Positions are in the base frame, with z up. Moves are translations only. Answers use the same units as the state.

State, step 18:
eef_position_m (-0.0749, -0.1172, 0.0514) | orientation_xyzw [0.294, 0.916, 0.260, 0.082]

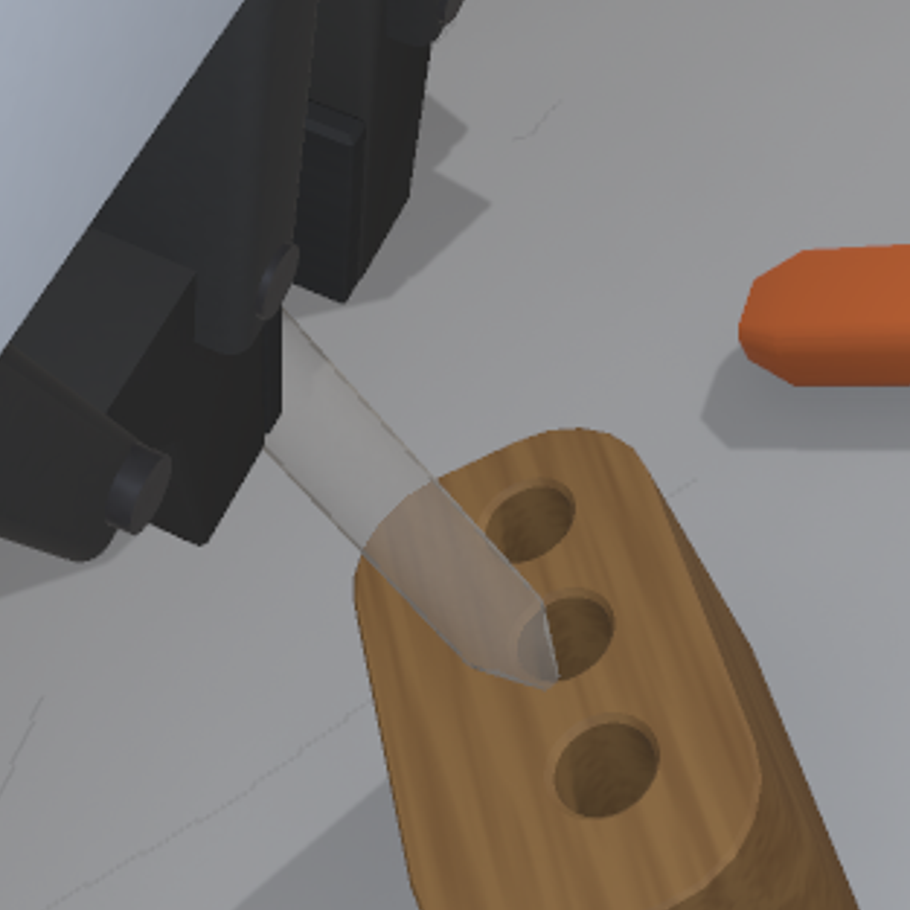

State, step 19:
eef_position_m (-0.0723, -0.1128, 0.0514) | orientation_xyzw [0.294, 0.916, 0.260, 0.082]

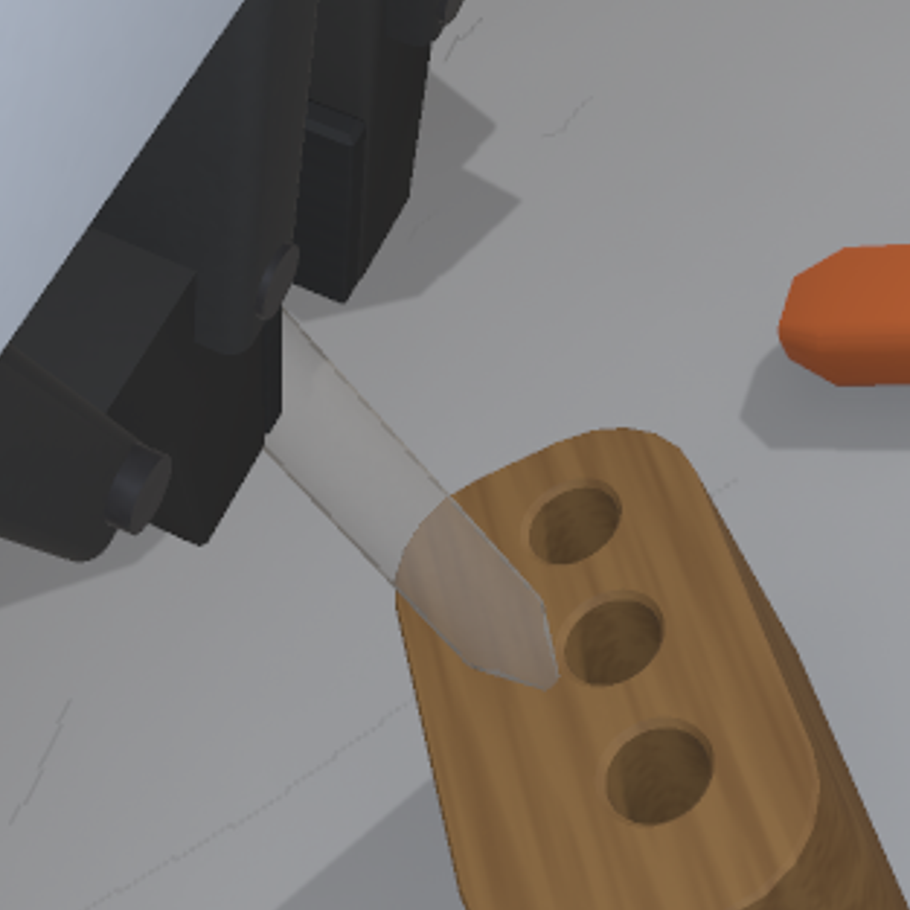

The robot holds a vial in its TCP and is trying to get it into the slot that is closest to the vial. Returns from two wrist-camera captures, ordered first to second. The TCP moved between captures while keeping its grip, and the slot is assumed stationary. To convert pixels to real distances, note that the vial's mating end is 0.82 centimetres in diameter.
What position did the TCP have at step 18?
(-0.0749, -0.1172, 0.0514)

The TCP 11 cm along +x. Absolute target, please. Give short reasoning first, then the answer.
Now at (-0.0723, -0.1128, 0.0514)
Move by (0.1100, 0.0000, 0.0000)
x: -0.0723 + 0.1100 = 0.0377
y: -0.1128 + 0.0000 = -0.1128
z: 0.0514 + 0.0000 = 0.0514
Answer: (0.0377, -0.1128, 0.0514)

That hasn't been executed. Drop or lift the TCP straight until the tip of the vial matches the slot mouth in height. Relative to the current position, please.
(0.0000, 0.0000, -0.0154)

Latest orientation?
[0.294, 0.916, 0.260, 0.082]
